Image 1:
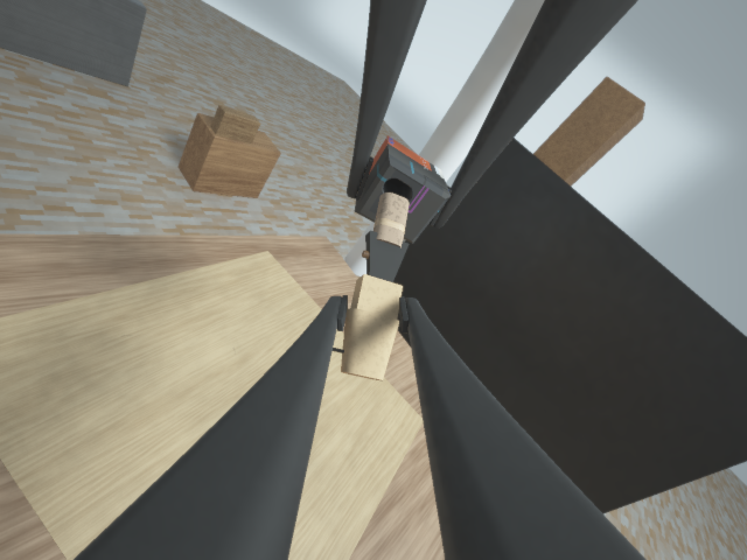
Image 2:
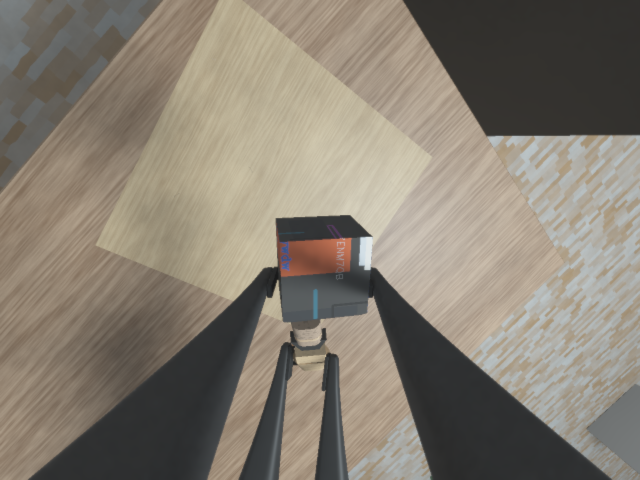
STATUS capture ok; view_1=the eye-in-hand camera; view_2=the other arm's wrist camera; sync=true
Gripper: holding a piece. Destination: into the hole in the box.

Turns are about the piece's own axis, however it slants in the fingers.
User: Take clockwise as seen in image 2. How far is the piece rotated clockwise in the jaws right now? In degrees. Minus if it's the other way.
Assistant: -21.0

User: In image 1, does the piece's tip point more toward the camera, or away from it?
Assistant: away

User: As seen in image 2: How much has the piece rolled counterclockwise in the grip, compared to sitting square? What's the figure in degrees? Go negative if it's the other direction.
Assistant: +21.0

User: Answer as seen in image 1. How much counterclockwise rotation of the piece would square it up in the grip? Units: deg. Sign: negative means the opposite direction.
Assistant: +21.0

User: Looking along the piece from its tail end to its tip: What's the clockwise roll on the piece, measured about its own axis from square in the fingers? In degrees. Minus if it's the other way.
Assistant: +21.0
